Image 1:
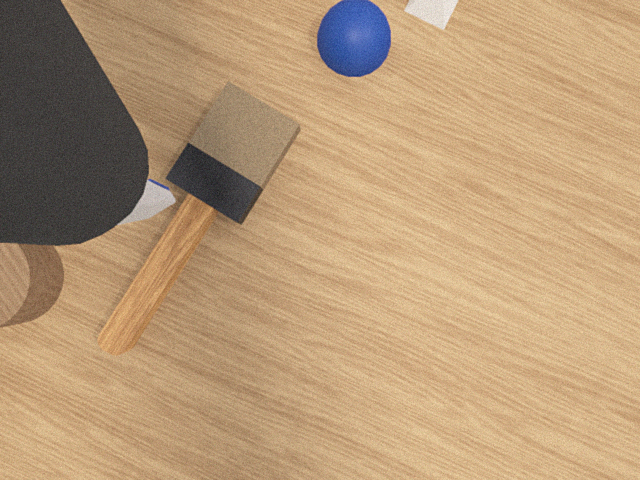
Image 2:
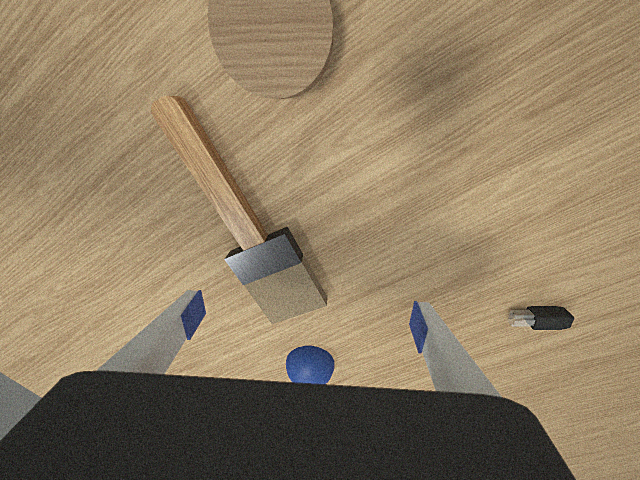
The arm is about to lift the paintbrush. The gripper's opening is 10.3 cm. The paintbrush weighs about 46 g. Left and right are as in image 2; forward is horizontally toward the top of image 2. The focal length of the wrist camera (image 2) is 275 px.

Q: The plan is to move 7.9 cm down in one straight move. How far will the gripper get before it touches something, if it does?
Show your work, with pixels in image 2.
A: Path of the gripper's tip: (306, 307) to (316, 236)
Height above the table: 7.9 cm to 0.0 cm
After 6.8 cm, a finger hits the paintbrush at (244, 248).
Answer: About 6.8 cm

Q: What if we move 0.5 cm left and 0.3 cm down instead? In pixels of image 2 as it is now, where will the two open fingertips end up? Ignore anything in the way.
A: (197, 297) and (400, 308)
